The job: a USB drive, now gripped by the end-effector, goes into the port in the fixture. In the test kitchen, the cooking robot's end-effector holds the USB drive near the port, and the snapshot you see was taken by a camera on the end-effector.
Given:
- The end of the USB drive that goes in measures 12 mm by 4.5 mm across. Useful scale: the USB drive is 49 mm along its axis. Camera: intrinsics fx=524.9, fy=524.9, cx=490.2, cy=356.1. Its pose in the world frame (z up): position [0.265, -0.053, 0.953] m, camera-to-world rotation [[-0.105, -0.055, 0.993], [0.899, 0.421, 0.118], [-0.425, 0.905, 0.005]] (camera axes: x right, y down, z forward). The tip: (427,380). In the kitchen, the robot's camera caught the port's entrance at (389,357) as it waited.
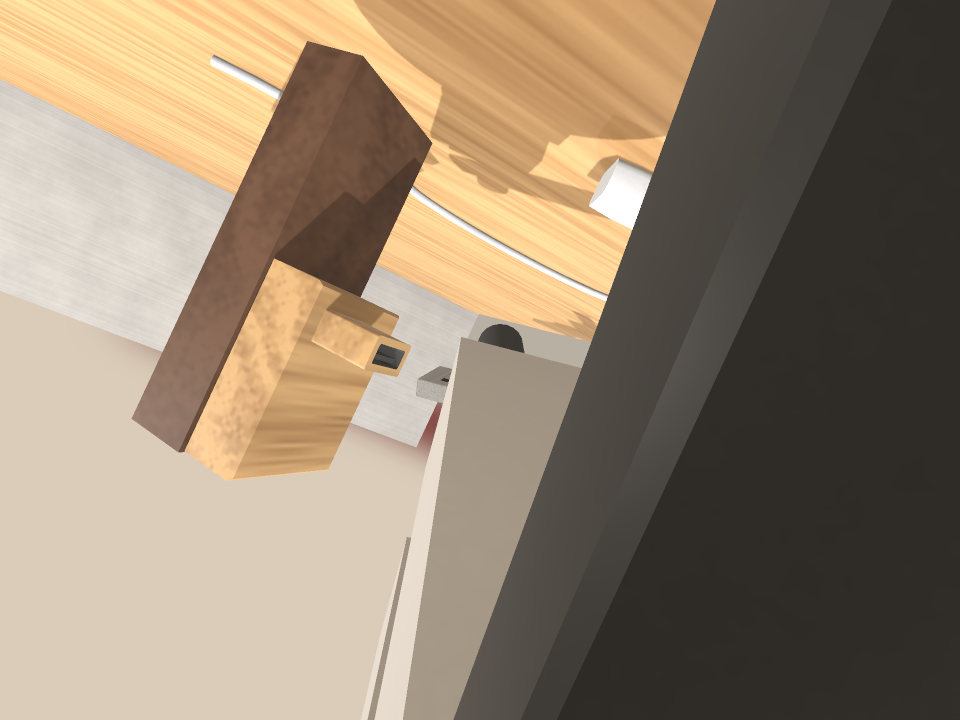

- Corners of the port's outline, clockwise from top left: (380,343), (405,351), (397,369), (371,363)
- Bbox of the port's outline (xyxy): [371, 343, 405, 369]
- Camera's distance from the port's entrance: 13.4 cm
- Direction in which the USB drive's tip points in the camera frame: [-0.93, -0.22, 0.29]
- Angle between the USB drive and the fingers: 69°
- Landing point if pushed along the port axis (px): (387,359)

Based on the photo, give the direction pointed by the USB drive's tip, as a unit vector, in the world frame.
[0.40, -0.89, 0.20]

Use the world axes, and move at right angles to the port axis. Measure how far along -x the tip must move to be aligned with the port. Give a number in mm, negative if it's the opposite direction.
-0.1

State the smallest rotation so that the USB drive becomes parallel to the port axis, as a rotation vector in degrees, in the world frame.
[10, 5, 3]

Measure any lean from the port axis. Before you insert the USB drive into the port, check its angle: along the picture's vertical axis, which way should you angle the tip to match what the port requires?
Up

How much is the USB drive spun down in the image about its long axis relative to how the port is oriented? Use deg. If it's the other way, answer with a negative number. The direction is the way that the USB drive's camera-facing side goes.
21

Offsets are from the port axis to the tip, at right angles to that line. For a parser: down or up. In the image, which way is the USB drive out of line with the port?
down

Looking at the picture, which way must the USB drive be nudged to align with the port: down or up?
Up

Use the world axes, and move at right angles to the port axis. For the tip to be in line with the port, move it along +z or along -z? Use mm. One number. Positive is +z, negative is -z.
-0.7

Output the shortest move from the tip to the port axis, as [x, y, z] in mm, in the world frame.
[0.1, 0.0, -0.7]
